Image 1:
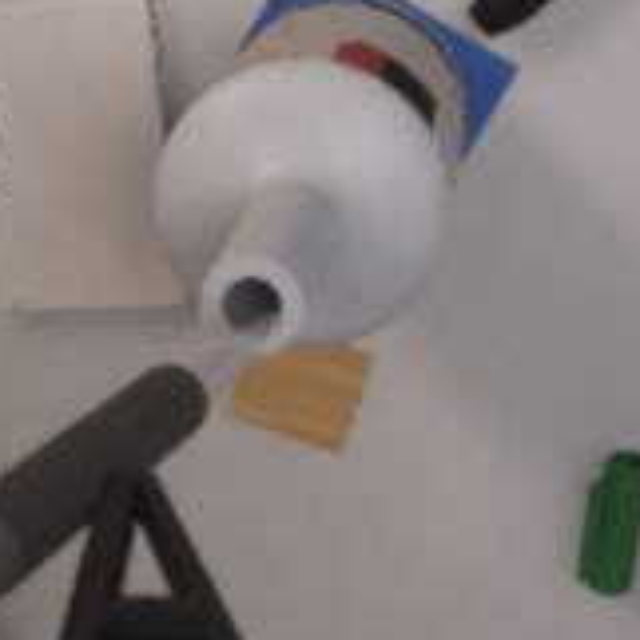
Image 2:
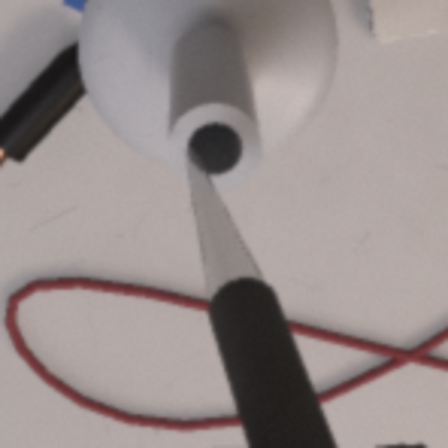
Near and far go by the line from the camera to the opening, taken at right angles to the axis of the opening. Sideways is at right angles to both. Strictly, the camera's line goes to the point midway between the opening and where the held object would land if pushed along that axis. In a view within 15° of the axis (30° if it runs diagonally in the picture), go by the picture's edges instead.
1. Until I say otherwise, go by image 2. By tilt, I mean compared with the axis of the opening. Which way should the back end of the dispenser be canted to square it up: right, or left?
It should be canted left.
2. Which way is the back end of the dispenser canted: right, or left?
It's canted right.
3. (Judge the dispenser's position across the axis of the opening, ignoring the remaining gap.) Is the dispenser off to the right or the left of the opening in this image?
The left
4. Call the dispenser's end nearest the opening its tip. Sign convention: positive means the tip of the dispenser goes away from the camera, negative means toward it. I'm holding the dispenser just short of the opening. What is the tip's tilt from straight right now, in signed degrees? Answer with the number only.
-5
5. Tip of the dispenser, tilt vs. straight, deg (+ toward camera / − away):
5°
